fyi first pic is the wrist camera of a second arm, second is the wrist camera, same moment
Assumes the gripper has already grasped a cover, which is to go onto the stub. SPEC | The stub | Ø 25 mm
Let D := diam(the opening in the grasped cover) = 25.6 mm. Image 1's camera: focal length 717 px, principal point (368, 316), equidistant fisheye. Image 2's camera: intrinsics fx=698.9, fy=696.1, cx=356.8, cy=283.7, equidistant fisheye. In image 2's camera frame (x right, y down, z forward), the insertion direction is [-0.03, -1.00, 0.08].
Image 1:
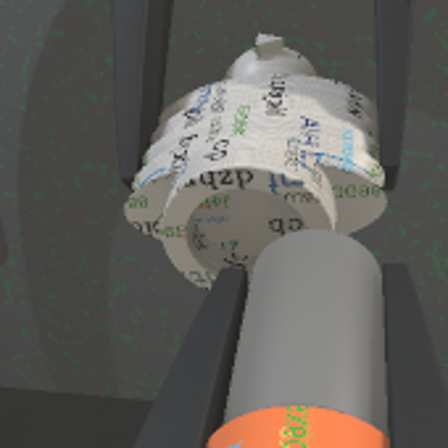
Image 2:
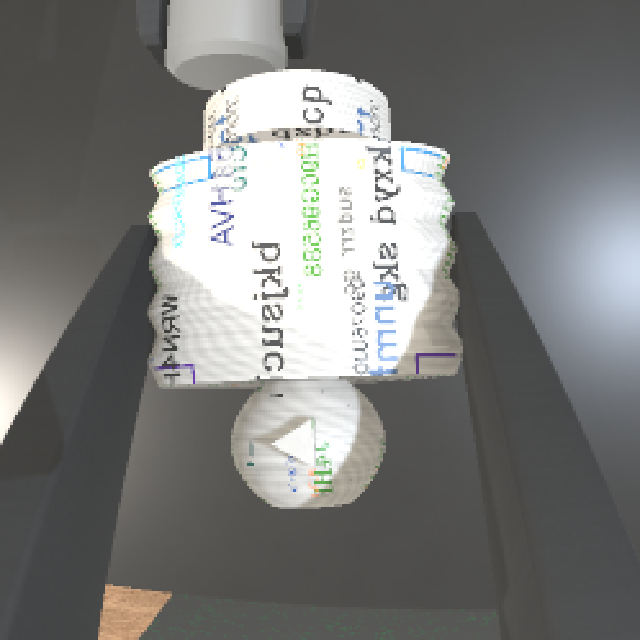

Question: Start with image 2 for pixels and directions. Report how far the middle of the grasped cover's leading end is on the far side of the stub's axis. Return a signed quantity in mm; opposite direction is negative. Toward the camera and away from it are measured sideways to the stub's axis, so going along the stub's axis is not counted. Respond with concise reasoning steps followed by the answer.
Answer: Image 2: leading end at (296, 112), stub at (225, 73)
Image 1: leading end at (247, 239), stub at (317, 278)
Let g be the gap along the axis, d the offset away from image 2's camera, and s the offset to the right in image 2
s ≈ 14.2 mm
In image 2 it looks 7.6 mm out along the axis: 0.93 g + 0.37 d - 0.02 s = 7.6
In image 1 it looks 6.8 mm out along the axis: 0.59 g - 0.78 d - 0.21 s = 6.8
Solving: g = 10.4 mm, d = -4.7 mm
So: -4.7

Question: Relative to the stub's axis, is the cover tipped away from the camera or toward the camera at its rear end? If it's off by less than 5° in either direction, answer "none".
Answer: Toward
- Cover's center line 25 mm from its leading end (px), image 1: (258, 170)
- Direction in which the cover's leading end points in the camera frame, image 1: [0.03, 0.72, -0.70]
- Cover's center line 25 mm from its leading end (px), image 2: (300, 235)
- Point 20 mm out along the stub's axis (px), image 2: (224, 166)
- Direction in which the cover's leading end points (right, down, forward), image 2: [-0.05, -0.98, 0.19]
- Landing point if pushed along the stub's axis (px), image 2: (296, 64)
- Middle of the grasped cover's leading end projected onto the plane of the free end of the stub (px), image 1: (240, 269)
